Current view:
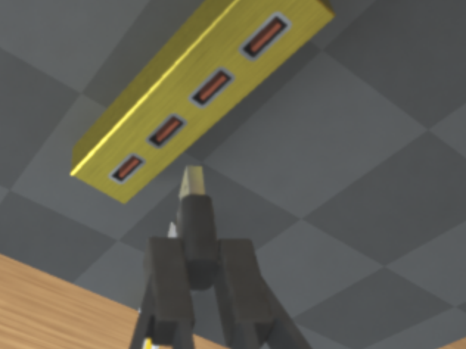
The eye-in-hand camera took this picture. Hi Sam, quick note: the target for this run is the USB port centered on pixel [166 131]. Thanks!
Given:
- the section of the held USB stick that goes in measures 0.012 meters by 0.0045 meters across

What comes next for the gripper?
Twist the held USB stick 34° clockwise, as seen from its rear end. Shift the held USB stick 6 mm left and 5 mm away from the camera. Then push it straight in.
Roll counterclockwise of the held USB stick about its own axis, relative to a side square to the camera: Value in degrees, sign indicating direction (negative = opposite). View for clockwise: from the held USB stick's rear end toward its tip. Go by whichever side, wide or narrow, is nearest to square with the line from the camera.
-15
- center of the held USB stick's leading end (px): [190, 180]
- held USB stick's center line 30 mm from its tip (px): [197, 260]
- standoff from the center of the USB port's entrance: 31 mm
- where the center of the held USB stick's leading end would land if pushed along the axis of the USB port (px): [183, 115]
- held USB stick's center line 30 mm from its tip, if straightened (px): [199, 259]
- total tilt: 1°
